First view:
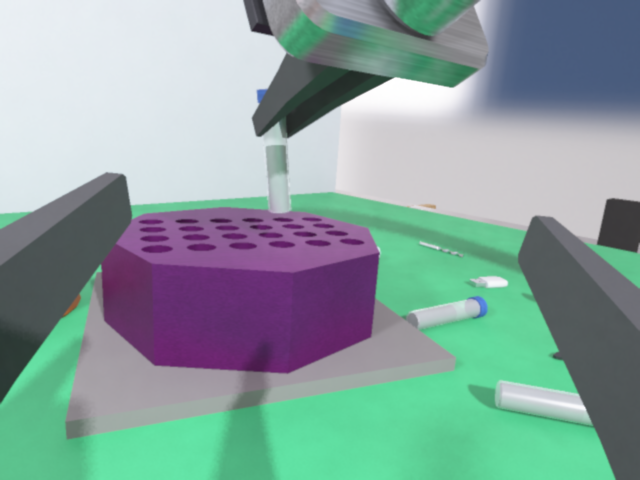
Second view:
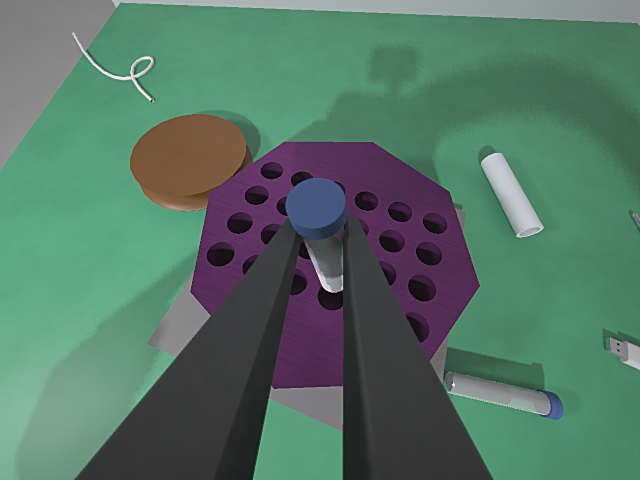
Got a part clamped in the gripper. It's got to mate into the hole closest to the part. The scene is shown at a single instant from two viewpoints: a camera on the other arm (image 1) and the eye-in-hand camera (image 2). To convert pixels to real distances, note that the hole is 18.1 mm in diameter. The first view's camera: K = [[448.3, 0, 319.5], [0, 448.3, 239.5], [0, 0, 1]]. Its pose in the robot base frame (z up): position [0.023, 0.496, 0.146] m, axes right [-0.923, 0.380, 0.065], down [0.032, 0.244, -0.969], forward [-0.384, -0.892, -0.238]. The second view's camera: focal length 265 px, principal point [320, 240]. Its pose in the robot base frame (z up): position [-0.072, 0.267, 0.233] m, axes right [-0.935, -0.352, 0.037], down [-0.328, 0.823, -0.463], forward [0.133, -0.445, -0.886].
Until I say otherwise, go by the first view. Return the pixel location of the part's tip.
[280, 210]

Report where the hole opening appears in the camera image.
[281, 244]

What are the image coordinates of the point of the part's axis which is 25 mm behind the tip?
[277, 173]

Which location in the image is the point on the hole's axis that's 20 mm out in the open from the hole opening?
[283, 214]

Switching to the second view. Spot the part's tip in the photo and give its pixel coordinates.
[334, 279]

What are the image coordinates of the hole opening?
[331, 296]

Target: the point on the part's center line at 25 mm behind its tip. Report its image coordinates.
[330, 263]

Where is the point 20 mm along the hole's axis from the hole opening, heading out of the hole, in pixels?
[334, 286]

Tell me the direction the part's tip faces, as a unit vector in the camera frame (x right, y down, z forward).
[0.12, 0.44, 0.89]

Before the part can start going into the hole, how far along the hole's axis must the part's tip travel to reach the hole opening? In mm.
22.2 mm

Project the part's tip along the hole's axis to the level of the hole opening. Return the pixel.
[331, 291]

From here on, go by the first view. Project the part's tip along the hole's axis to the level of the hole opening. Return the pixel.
[278, 243]

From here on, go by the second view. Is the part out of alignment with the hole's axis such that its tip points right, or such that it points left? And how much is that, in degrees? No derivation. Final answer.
8 degrees right

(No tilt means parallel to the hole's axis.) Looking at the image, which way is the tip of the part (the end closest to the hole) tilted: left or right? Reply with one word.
right

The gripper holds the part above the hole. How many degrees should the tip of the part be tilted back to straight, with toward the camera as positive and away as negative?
+4°

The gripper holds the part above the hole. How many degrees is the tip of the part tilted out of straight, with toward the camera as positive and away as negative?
-4°

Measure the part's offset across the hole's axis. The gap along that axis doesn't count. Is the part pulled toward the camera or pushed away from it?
pushed

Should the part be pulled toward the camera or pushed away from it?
pulled

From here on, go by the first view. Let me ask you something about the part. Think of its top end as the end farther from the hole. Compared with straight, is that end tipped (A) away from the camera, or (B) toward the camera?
B

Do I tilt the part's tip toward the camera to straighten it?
Yes.
